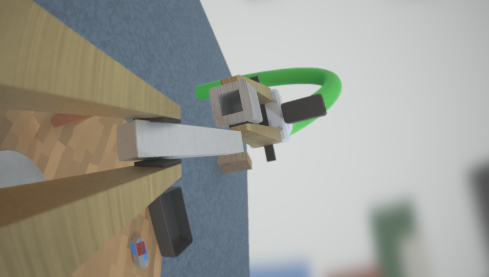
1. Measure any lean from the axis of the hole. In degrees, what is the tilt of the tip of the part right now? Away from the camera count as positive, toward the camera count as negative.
-11°
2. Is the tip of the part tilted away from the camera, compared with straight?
No
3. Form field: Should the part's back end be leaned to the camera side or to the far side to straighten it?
The back end should be leaned 11° to the camera side.
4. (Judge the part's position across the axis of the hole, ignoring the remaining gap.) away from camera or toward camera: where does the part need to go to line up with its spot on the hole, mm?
away from camera, 9 mm
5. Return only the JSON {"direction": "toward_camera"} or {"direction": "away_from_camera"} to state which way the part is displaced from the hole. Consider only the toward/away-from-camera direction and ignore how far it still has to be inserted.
{"direction": "toward_camera"}
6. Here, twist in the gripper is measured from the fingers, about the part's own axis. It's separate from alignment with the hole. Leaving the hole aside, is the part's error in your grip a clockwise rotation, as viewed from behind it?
No
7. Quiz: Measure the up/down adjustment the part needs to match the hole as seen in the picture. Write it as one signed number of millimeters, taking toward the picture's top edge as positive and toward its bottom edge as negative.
+26 mm
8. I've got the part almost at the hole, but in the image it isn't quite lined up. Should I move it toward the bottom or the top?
top
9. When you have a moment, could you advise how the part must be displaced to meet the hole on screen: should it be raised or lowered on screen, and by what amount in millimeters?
Raised, 26 mm
